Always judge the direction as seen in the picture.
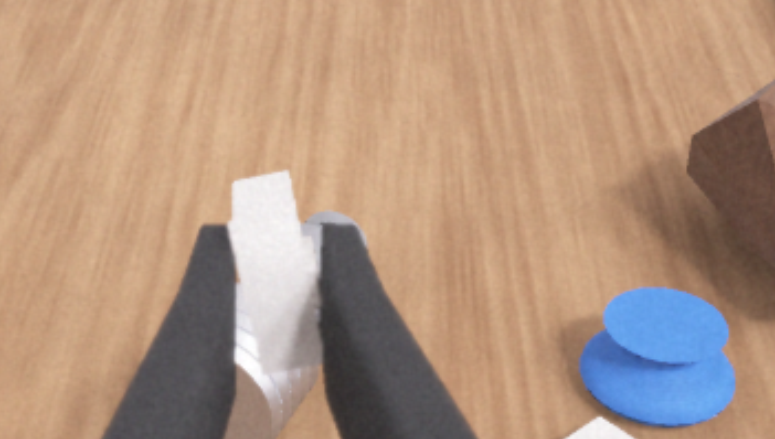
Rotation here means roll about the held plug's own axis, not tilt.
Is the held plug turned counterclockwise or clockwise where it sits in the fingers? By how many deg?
Counterclockwise, 12°
